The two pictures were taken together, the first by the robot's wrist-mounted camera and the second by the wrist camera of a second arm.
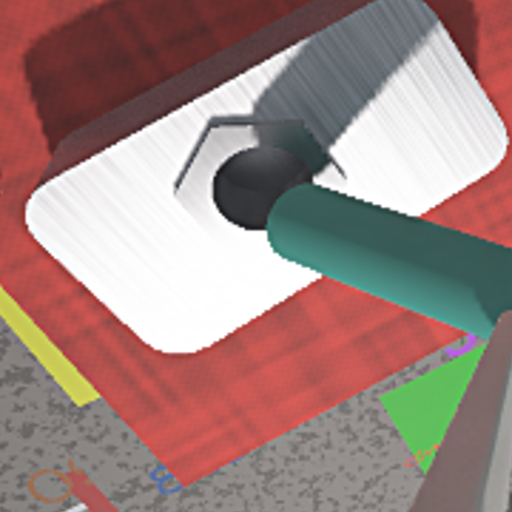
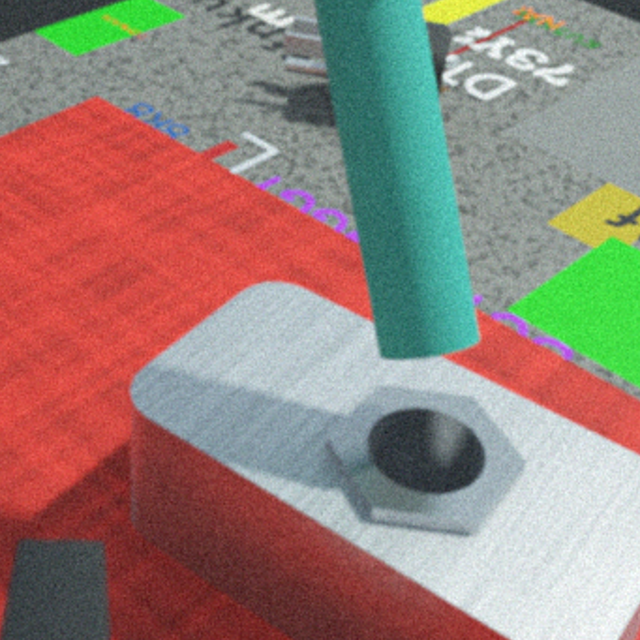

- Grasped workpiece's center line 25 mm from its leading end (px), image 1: [384, 252]
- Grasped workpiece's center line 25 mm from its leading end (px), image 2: [403, 203]
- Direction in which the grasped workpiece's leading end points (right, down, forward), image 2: [0.19, 0.97, 0.13]
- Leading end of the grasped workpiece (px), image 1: [303, 222]
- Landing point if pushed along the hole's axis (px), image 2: [413, 421]
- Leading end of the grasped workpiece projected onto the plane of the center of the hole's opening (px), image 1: [298, 193]
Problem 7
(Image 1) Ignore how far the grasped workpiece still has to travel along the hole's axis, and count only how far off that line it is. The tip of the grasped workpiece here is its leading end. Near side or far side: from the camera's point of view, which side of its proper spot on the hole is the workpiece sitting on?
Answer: Far side
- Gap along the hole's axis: 17.8 mm
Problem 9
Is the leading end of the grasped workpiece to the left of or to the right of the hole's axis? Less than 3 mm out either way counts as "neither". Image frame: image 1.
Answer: Right
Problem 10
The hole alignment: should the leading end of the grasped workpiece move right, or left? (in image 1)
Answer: Left
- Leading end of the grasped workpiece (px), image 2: [429, 346]
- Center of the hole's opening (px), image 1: [264, 190]
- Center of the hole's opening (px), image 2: [426, 449]
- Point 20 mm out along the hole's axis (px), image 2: [444, 364]
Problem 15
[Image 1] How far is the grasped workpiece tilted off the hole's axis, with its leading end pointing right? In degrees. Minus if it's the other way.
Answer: -33
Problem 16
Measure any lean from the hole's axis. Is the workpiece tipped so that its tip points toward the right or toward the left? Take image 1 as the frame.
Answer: Its tip points toward the left.
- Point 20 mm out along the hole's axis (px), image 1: [267, 224]
